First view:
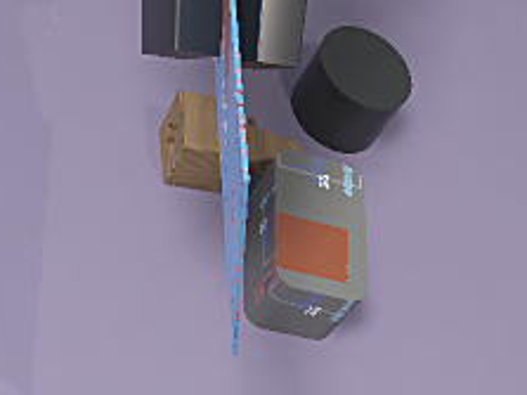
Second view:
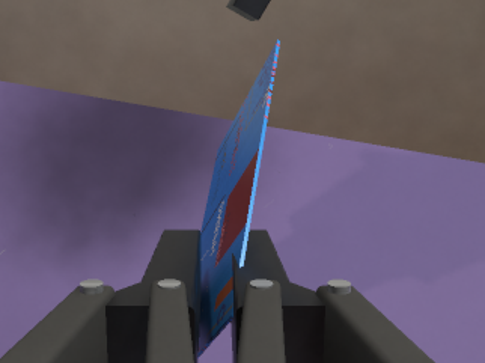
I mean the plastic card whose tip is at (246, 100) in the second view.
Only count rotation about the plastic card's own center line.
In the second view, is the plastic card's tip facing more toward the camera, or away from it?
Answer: away

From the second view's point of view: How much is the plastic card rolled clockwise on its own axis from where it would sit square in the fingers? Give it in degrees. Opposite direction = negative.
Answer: +18

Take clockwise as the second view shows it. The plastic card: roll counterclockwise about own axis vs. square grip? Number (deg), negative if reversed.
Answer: -18

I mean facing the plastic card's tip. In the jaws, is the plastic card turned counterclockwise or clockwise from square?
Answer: counterclockwise
